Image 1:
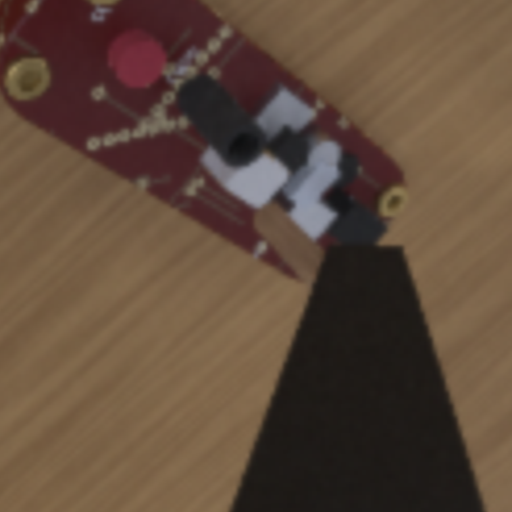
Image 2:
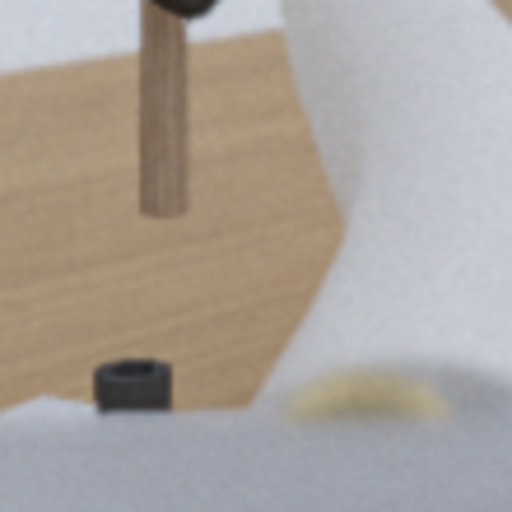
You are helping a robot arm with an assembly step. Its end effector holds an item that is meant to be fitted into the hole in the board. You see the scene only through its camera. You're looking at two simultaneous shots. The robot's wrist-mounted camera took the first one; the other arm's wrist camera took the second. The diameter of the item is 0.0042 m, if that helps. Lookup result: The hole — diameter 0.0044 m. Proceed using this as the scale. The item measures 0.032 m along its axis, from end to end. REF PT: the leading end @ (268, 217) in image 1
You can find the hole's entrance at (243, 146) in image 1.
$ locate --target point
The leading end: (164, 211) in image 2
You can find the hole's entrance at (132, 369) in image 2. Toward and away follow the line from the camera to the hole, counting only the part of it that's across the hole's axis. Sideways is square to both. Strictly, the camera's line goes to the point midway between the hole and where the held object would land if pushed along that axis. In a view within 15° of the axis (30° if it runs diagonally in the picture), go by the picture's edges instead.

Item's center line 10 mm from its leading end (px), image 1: (305, 257)
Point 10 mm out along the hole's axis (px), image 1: (278, 185)
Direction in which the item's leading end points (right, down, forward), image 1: [-0.50, -0.59, 0.64]
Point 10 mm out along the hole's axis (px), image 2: (130, 258)
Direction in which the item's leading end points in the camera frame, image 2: [-0.02, 0.99, 0.15]
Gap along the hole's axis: 13.6 mm
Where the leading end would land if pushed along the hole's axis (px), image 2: (167, 361)
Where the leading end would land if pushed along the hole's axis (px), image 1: (221, 162)

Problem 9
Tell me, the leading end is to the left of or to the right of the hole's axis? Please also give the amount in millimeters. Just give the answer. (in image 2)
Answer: Right, 3.0 mm

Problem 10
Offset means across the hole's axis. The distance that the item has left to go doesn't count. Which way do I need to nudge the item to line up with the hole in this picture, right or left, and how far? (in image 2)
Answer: Left, 3.0 mm

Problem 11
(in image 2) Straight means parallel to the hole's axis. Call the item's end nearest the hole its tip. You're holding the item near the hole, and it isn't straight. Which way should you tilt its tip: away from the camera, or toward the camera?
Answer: toward

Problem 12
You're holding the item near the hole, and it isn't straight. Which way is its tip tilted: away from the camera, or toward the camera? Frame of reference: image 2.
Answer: away

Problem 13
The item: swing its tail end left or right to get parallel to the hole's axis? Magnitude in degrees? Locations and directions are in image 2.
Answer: Left, 1°

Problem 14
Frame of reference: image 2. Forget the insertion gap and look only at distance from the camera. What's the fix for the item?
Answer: Move it toward the camera.

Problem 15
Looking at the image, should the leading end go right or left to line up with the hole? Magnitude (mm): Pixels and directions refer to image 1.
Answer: Right, 3.6 mm

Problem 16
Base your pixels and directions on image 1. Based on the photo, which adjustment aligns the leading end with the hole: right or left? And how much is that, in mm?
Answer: Right, 3.6 mm
